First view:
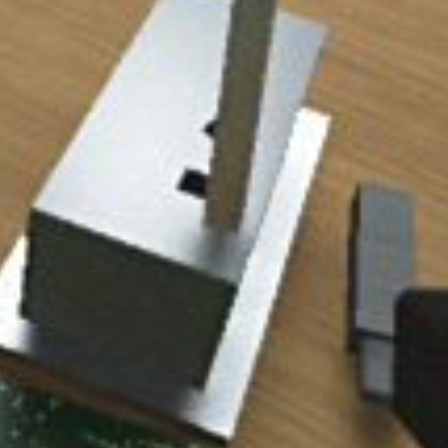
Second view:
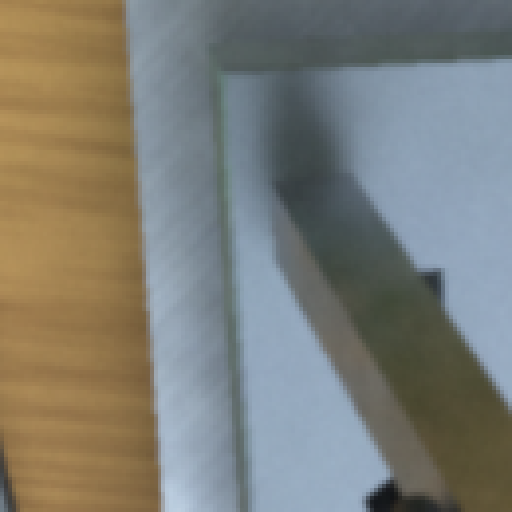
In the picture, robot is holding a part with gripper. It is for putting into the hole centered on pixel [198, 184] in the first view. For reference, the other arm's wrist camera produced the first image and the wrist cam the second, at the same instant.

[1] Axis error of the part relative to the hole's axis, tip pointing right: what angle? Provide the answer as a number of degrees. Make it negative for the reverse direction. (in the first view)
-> 7.1

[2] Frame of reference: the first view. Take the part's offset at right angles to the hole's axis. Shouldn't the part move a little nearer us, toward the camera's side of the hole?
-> No

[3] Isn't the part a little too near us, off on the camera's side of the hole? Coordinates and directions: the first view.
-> Yes

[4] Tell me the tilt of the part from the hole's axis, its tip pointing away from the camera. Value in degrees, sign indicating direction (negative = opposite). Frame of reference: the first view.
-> -16.0

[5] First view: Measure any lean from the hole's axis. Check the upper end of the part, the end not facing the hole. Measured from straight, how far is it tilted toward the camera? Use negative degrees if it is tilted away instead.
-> -16.0°

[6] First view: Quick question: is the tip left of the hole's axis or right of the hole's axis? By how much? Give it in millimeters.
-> 7.5 mm right

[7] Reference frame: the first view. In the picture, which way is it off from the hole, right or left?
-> right
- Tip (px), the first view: (223, 221)
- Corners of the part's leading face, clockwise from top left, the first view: (208, 209), (244, 217), (238, 234), (201, 225)
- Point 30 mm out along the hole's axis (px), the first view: (225, 86)
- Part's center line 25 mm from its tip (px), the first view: (237, 119)
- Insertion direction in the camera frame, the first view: [-0.10, 0.77, 0.63]
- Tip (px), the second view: (313, 216)
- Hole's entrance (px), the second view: (401, 313)
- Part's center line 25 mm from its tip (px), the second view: (379, 324)
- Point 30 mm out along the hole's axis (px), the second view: (441, 374)
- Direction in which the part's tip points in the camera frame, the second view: [-0.32, -0.43, 0.84]
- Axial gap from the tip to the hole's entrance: 1.8 mm
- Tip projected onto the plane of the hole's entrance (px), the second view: (311, 214)
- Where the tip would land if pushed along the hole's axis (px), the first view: (221, 226)

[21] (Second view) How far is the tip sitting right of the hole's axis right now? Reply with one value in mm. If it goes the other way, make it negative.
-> -8.7
